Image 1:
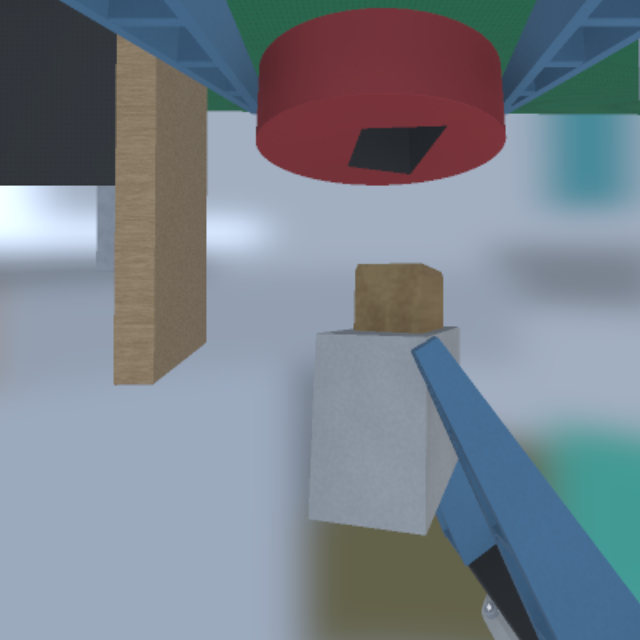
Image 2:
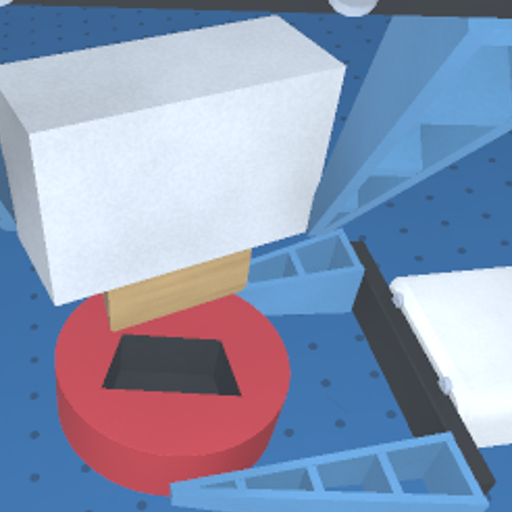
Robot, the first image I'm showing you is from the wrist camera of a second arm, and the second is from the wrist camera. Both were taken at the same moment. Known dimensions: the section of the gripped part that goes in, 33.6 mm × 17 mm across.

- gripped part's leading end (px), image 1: (401, 267)
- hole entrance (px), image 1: (390, 151)
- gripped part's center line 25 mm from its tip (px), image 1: (400, 367)
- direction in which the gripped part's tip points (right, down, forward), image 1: [0.02, -0.99, 0.17]
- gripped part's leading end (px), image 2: (164, 288)
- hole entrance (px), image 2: (172, 363)
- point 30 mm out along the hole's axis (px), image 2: (184, 281)
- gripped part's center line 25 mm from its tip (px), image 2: (166, 196)
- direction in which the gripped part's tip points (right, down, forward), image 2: [-0.03, 0.65, 0.76]
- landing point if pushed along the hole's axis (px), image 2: (154, 372)
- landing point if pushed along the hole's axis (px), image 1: (399, 157)
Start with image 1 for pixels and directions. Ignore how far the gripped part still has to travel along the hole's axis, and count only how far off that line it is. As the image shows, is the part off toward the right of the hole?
Yes
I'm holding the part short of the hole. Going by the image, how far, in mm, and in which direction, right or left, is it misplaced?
2.3 mm, right
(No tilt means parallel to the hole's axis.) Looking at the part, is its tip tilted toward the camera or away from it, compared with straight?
toward
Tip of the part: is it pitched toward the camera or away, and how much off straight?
Toward, 4°
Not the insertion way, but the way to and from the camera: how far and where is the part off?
5.3 mm too far from the camera
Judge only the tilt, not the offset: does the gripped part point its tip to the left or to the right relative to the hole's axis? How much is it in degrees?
2° right
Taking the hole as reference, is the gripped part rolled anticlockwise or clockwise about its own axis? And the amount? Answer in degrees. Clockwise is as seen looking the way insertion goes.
26° anticlockwise
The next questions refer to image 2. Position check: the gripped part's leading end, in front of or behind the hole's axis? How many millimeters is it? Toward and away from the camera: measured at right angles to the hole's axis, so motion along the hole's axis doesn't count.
3.8 mm in front
